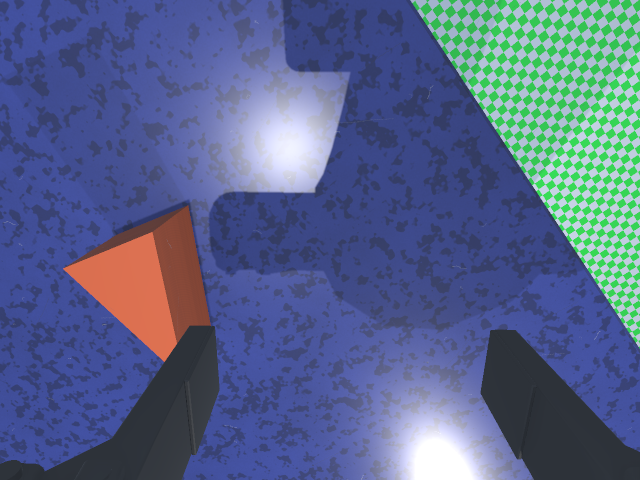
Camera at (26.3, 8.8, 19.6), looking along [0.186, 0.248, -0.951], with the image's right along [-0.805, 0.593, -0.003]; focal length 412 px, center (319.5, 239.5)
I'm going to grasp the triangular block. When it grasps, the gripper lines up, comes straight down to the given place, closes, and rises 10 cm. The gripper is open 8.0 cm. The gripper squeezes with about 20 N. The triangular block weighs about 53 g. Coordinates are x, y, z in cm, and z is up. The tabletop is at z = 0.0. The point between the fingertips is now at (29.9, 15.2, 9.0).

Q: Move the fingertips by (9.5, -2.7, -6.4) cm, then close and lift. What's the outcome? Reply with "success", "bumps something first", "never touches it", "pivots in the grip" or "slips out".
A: success

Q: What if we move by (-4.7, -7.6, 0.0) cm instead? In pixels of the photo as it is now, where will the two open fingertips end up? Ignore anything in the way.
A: (156, 28) and (500, 33)

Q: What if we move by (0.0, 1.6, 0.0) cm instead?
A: (251, 394) and (510, 397)

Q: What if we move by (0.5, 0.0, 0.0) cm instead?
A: (204, 367) and (469, 370)

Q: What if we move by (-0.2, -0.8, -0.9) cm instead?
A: (211, 321) and (465, 324)

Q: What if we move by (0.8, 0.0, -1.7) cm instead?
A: (212, 341) and (446, 344)

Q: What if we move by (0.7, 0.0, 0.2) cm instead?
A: (197, 374) and (465, 378)

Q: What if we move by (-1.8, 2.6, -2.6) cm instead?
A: (318, 342) and (537, 345)

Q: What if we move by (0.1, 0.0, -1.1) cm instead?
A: (223, 339) and (469, 343)
